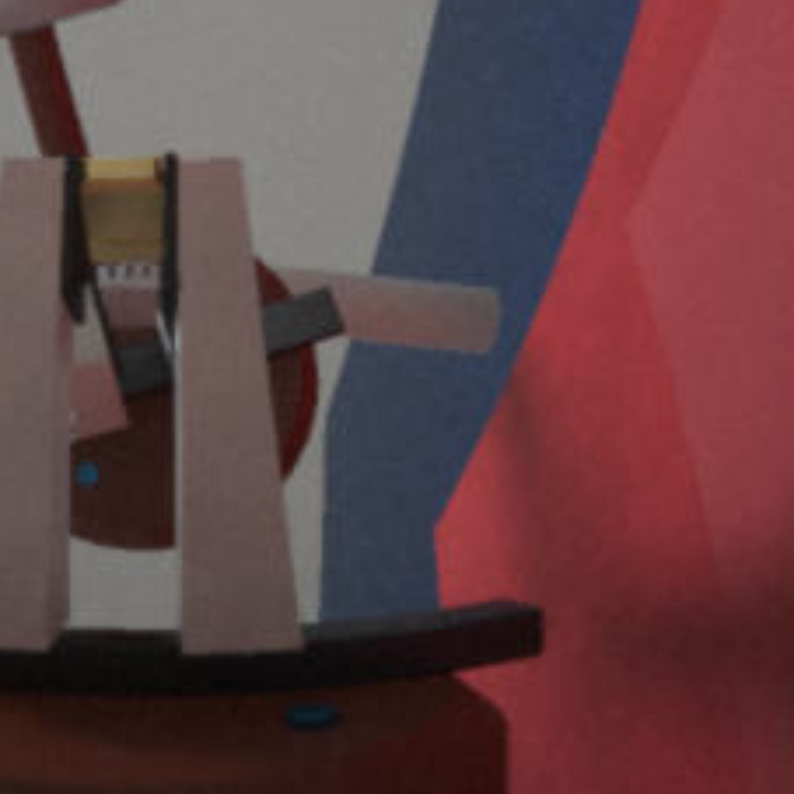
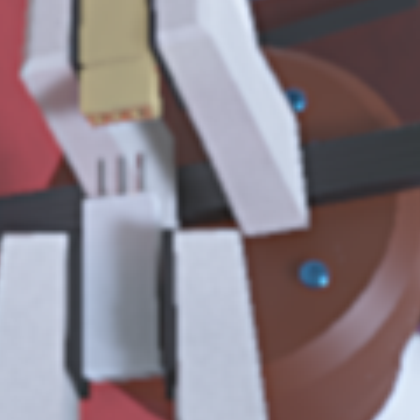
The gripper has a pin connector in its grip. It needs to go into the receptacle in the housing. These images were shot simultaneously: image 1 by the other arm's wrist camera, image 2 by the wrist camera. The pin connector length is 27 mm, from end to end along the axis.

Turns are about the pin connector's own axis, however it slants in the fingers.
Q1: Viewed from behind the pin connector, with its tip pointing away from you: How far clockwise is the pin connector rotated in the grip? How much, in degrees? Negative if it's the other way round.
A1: -14
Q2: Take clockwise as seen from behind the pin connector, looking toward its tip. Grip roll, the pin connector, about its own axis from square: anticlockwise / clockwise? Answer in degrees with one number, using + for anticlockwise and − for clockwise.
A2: +14
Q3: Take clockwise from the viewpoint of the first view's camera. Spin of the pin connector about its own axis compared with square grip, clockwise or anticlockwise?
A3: clockwise
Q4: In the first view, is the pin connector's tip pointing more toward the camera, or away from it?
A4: toward
